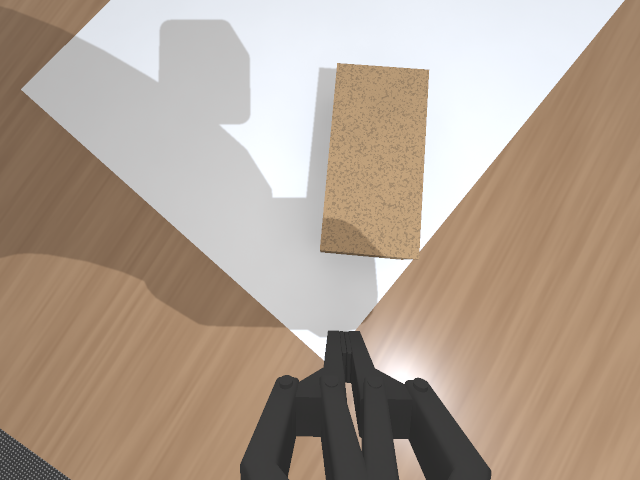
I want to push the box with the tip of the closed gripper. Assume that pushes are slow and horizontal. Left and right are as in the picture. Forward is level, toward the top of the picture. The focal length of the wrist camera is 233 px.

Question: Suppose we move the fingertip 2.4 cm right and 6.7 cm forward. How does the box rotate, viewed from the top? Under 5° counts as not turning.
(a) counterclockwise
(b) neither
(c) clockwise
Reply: a

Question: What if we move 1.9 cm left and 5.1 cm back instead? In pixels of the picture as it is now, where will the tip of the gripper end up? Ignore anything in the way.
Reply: [303, 457]

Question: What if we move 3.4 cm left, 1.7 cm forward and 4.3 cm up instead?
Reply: [244, 337]
